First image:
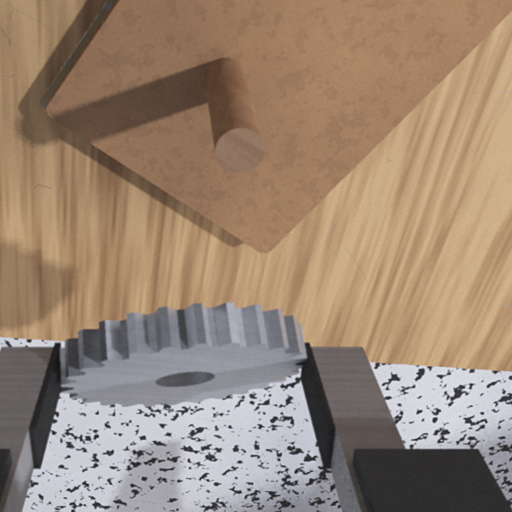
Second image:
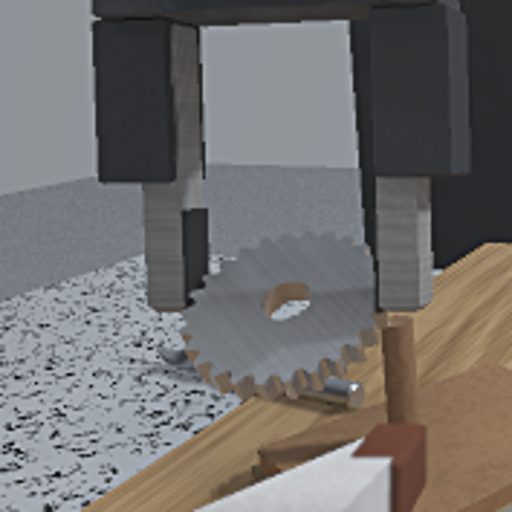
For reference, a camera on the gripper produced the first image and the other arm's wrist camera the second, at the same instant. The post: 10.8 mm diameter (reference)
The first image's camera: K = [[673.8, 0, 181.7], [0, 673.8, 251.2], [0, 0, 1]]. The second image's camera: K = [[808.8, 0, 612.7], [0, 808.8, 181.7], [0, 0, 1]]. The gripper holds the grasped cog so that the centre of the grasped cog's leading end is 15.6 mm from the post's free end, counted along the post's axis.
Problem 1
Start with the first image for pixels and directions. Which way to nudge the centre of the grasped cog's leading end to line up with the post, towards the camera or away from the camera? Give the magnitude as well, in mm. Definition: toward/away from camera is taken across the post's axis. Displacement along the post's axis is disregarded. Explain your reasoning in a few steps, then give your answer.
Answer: The first image: leading end at [181, 344], post at [240, 151]
The second image: leading end at [294, 318], post at [396, 320]
Let g be the gap along the axis, d the offset away from the first image's camera, and s the offset to the right in the first image
s ≈ -17.4 mm
In the first image it looks 40.3 mm out along the axis: 0.46 g + 0.88 d + 0.12 s = 40.3
In the second image it looks 3.8 mm out along the axis: 0.94 g - 0.32 d - 0.1 s = 3.8
Solving: g = 15.8 mm, d = 39.9 mm
Answer: 39.9 mm towards

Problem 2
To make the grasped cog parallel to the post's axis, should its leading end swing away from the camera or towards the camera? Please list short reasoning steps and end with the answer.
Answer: If it were straight, the grasped cog would be seen about 43° from end-on
It's seen about 74° from end-on
Its tail end leans 74 - 43 = 31° away from the camera, so its leading end points towards the camera
Answer: Away

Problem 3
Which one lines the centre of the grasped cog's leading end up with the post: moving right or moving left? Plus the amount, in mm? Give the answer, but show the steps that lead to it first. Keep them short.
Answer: Leading end at [181, 344], post at [240, 151]
Gap along the axis ≈ 15.6 mm
Pushed straight on, it lands at [179, 302]
Its miss has a component of 75.0 px left
Scale that way ≈ 4.3 px/mm
Offset = 75.0 / 4.3 = 17.4 mm
Answer: 17.4 mm right

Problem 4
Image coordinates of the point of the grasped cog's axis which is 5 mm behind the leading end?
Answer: [183, 365]

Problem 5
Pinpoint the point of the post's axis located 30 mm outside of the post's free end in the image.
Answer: [256, 226]

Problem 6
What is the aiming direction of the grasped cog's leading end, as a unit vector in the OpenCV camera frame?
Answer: [-0.11, -0.91, 0.40]

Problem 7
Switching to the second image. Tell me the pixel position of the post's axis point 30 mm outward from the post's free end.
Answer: [390, 234]

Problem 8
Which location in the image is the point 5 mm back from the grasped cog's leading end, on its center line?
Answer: [289, 307]

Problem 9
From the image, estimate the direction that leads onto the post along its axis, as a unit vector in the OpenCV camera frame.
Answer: [0.02, 0.98, 0.18]

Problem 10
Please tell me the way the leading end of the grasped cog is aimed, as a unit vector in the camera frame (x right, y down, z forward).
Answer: [-0.01, 0.75, 0.67]

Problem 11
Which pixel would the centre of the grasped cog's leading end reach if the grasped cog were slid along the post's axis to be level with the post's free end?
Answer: [298, 369]
